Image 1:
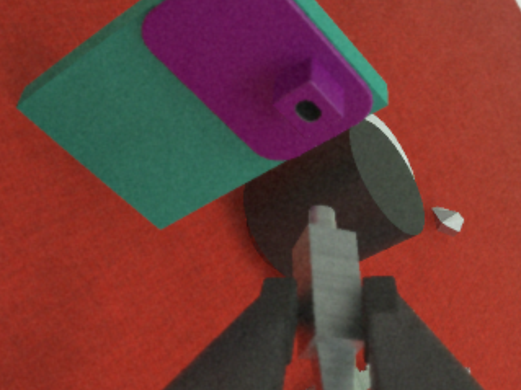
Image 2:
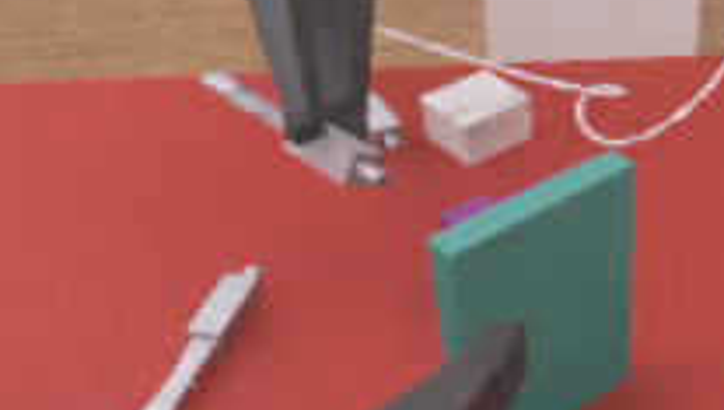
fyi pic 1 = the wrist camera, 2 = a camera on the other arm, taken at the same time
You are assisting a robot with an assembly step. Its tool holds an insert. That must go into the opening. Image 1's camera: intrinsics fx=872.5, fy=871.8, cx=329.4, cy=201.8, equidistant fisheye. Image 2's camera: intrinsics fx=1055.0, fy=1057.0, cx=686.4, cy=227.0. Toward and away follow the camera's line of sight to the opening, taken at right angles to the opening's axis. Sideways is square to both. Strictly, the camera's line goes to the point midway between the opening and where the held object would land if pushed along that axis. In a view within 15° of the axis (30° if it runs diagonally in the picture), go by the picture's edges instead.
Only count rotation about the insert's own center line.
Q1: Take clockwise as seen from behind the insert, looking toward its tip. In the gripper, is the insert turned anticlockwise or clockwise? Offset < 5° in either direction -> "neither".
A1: clockwise
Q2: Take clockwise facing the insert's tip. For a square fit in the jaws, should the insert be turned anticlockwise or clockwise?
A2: clockwise
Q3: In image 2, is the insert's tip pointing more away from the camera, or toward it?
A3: toward
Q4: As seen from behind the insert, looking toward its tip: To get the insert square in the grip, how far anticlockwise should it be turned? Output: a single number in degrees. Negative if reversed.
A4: 24
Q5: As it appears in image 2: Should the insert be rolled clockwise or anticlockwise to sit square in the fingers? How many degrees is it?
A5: clockwise, 24°
